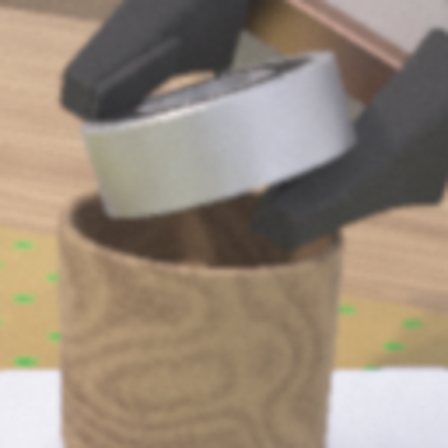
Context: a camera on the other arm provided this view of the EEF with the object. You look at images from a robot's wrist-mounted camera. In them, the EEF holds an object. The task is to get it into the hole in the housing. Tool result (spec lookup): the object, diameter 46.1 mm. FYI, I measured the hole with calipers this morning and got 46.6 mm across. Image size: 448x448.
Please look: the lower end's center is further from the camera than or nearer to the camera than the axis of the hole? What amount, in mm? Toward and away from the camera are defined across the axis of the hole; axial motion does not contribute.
further, 2 mm

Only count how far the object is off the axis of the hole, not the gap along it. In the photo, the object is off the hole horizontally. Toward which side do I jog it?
The left side

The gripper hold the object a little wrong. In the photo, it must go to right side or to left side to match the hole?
Left side

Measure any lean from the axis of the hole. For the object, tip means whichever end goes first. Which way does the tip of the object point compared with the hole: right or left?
Right

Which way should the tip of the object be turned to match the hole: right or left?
Left

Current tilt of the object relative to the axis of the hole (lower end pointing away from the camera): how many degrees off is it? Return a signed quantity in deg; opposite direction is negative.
-8

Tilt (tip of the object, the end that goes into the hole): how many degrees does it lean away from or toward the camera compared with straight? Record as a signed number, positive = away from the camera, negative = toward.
-8°

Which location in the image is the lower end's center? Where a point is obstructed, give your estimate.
(231, 174)

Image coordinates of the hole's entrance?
(203, 224)

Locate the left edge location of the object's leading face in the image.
(107, 211)

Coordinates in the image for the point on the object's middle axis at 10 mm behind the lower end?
(213, 117)

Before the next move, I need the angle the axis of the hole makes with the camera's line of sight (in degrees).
73 degrees

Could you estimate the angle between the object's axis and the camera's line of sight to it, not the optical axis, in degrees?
82 degrees

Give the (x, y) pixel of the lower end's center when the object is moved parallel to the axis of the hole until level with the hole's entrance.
(229, 223)

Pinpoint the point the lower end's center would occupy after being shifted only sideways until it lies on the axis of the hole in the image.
(205, 175)

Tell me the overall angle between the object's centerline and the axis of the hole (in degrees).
22 degrees
